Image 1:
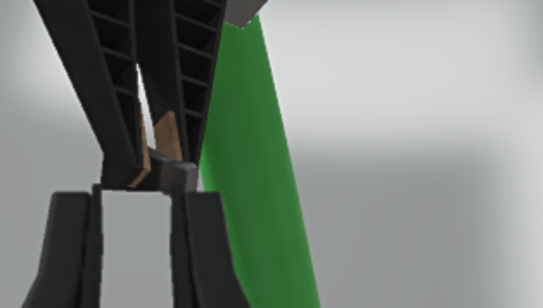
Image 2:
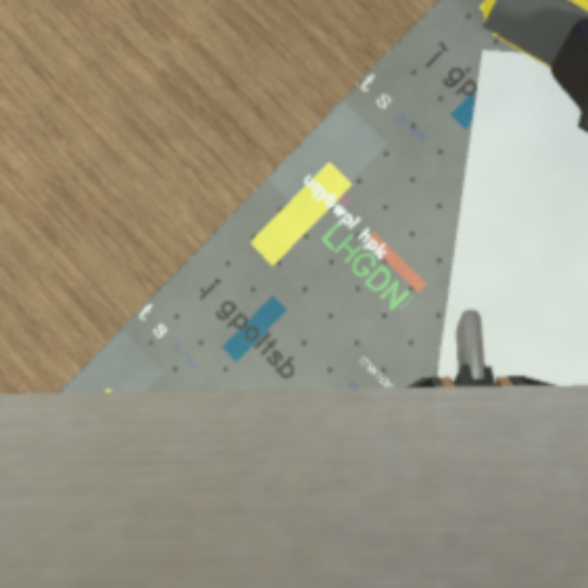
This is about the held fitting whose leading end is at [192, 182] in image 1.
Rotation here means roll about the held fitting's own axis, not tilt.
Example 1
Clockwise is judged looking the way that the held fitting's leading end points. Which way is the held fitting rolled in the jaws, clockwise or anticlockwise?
Clockwise

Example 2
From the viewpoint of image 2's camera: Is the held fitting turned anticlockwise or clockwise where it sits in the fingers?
Clockwise

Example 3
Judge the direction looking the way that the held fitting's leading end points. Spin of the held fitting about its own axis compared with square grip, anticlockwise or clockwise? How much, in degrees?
9.1° clockwise
